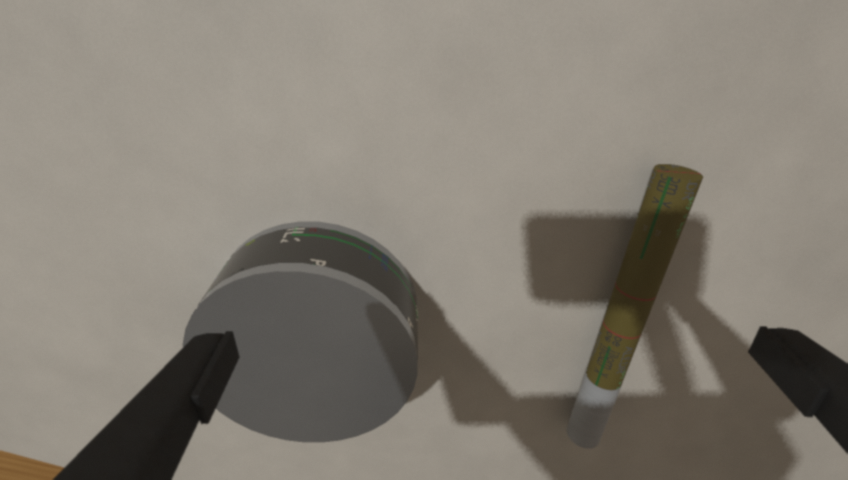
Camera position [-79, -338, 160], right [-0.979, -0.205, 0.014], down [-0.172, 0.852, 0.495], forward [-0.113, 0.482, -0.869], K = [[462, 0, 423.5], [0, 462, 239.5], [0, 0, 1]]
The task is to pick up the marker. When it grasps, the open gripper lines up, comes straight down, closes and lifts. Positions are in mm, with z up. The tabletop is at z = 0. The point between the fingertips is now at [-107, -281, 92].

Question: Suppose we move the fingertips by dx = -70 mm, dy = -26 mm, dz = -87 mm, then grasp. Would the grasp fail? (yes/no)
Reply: yes

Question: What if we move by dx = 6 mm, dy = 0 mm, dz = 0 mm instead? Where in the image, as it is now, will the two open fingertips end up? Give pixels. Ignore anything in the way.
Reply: [203, 338] and [723, 333]

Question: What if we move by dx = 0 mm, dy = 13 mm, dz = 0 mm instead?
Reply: [236, 390] and [718, 385]
